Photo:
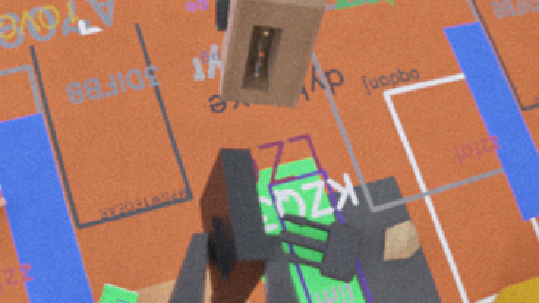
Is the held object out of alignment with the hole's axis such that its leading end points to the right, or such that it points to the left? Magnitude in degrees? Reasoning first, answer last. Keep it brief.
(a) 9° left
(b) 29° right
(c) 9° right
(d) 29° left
Leading end at (223,175)
20 mm back along its center line: (239,275)
If it were straight, that would be at (220,271)
The difference has a component of 19.0 px to the right
At about 5.95 px/mm, that's 19.0 / 5.95 = 3.2 mm
Its back end leans asin(3.2 / 20) = 9° that way, so its leading end points to the left
So: a

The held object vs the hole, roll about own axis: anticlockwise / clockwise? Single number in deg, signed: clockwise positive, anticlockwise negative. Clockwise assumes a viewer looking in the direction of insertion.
+6

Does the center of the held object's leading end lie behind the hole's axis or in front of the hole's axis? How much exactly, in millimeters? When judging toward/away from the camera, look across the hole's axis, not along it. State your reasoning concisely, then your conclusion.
Leading end at (223,175), hole at (261,59)
Gap along the axis ≈ 27.5 mm
Pushed straight in, it lands at (227,67)
Its miss has a component of 8.2 px away from the viewer
Scale that way ≈ 3.45 px/mm
Offset = 8.2 / 3.45 = 2.4 mm
So: Behind, 2.4 mm

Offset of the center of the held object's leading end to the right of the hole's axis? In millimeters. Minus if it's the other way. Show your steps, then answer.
Leading end at (223,175), hole at (261,59)
Gap along the axis ≈ 27.5 mm
Pushed straight in, it lands at (227,67)
Its miss has a component of 34.0 px to the left
Scale that way ≈ 4.89 px/mm
Offset = 34.0 / 4.89 = 7.0 mm
So: -7.0

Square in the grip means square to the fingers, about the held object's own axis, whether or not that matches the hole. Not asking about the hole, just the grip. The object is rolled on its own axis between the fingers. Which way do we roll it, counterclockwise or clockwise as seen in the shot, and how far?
Counterclockwise, 14°

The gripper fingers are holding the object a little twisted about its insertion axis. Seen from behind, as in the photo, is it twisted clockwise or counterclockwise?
Clockwise

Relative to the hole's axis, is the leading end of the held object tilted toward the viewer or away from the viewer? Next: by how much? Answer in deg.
Toward, 5°

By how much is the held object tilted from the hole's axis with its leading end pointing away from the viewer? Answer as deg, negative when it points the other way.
-5

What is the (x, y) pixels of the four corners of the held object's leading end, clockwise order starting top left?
(219,146), (250,147), (226,200), (198,200)

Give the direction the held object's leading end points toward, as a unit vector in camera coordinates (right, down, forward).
[-0.16, -0.84, 0.52]

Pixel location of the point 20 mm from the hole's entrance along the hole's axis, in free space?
(261,135)

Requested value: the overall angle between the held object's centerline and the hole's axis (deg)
11°
